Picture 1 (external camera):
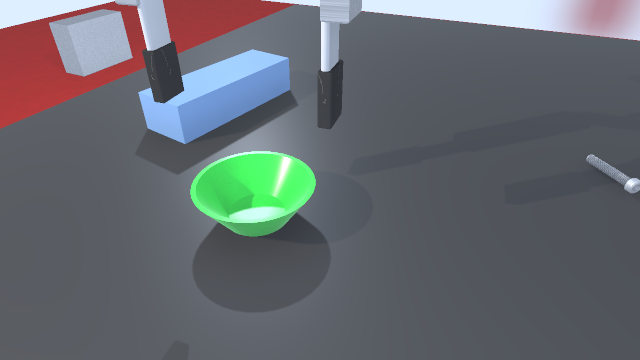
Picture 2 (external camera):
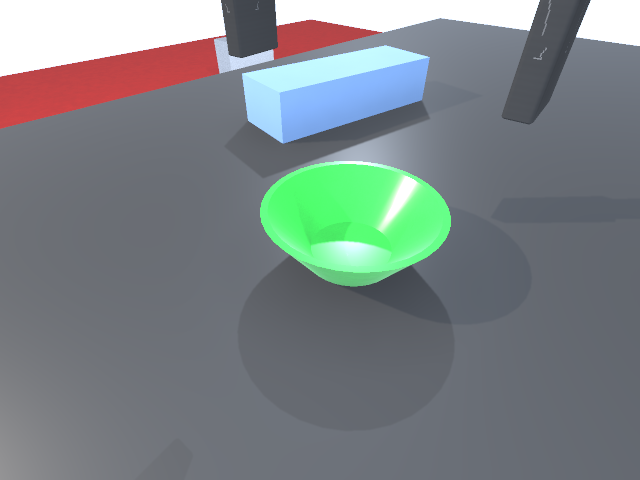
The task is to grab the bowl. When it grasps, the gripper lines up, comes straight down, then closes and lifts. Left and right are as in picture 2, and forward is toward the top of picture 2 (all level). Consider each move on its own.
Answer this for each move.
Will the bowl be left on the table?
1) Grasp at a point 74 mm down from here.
No
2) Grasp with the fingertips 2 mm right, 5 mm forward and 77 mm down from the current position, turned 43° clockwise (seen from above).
No
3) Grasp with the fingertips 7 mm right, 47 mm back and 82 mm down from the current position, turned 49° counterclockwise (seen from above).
Yes
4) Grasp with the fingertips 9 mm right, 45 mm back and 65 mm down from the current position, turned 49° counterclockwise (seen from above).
Yes
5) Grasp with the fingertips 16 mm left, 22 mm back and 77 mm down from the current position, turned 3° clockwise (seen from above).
No
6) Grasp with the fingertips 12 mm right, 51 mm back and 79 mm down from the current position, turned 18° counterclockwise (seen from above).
Yes
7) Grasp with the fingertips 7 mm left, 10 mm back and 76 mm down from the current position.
No
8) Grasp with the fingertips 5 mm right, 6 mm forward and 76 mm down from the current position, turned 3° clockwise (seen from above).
No
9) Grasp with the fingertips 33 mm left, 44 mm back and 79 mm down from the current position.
Yes
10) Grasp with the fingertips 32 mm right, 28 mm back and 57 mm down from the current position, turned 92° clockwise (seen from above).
Yes
